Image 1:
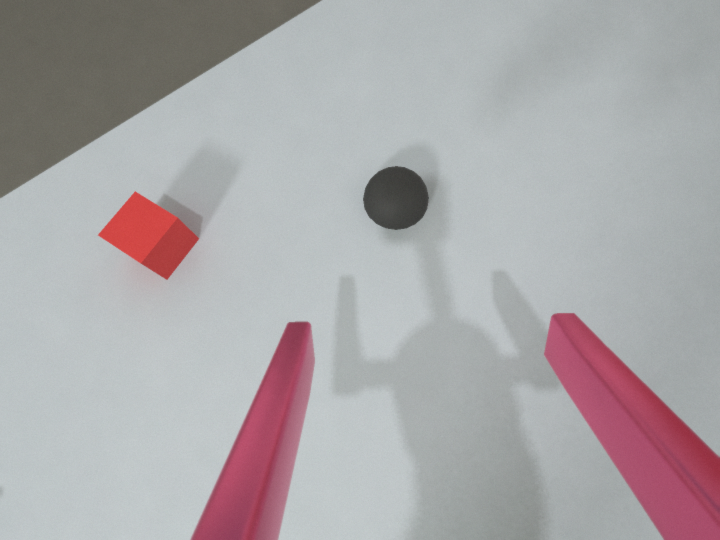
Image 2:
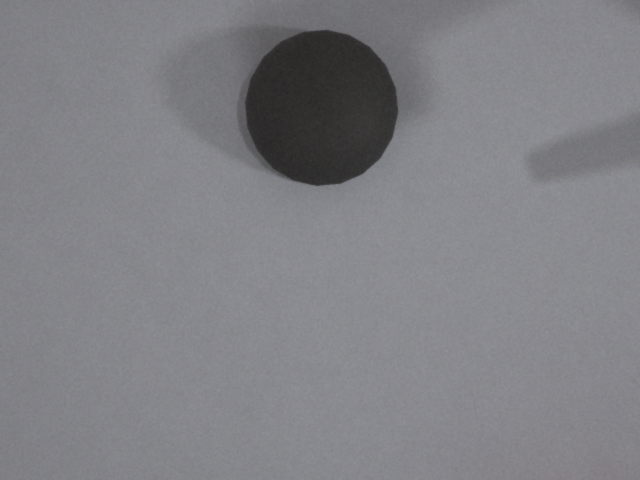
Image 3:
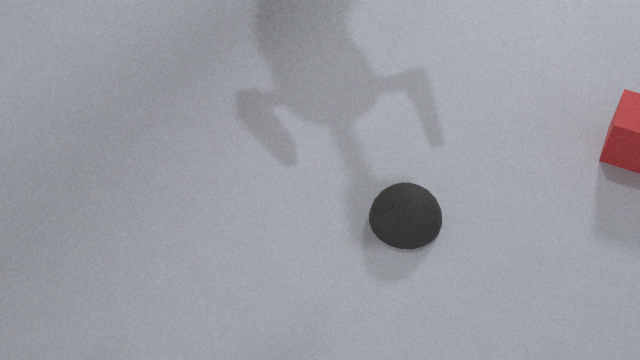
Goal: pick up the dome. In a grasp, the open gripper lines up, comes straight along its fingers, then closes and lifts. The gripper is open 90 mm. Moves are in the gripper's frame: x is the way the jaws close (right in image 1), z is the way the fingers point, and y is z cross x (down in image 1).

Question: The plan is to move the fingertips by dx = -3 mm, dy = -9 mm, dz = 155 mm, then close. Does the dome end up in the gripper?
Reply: No.

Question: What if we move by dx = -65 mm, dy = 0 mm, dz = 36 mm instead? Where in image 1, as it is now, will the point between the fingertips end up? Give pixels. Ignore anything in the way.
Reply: (277, 297)

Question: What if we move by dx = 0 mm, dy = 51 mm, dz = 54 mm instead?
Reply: (412, 356)

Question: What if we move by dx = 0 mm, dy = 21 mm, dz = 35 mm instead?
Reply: (417, 331)
